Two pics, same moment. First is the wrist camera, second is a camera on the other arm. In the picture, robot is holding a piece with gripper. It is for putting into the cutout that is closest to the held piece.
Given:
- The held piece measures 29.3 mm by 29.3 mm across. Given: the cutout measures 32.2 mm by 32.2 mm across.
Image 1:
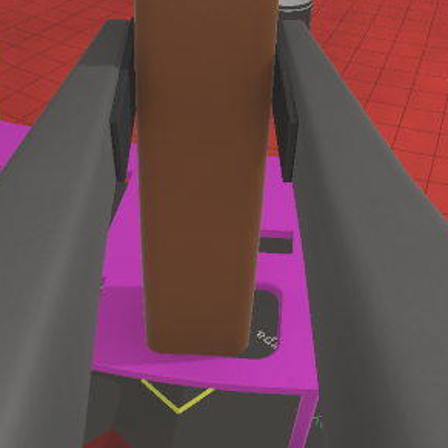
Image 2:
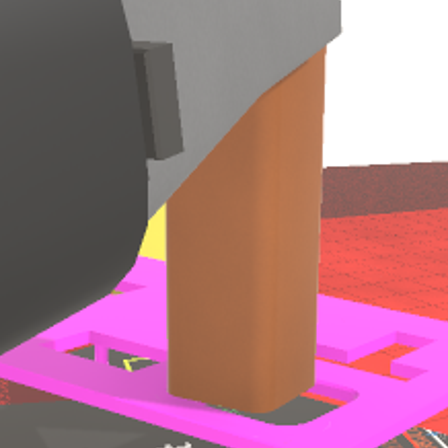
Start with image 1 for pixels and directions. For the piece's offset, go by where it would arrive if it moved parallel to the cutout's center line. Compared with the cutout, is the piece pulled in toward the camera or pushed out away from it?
Pulled in
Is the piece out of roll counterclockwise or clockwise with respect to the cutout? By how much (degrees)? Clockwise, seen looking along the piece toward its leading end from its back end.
Counterclockwise, 8°
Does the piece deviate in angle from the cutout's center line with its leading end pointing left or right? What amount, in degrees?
0°
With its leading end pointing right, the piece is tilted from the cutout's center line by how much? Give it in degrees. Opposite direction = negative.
0
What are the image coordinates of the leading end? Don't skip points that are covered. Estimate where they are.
(197, 318)
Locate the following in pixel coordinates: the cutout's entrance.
(225, 315)
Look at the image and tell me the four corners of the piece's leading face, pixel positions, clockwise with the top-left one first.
(151, 283), (244, 284), (249, 354), (144, 352)
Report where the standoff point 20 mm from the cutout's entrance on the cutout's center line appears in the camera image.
(228, 273)
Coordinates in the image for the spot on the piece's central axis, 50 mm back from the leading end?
(200, 199)
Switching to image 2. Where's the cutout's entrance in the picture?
(277, 395)
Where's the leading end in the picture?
(243, 387)
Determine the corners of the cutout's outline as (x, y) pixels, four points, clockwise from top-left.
(184, 397), (265, 366), (365, 392), (291, 428)
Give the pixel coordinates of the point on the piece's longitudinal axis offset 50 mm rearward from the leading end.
(245, 186)
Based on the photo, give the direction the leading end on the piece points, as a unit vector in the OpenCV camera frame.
[-0.07, 0.94, 0.34]
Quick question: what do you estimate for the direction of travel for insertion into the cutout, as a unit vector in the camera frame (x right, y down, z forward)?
[-0.07, 0.94, 0.34]
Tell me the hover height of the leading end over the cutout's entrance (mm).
1 mm
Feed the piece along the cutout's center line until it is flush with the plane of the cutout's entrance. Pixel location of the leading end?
(243, 392)
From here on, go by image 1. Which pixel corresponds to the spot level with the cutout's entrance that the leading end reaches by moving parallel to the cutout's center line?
(197, 320)
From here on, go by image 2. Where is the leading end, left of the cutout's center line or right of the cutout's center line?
Left
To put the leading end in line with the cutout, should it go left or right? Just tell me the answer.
Right
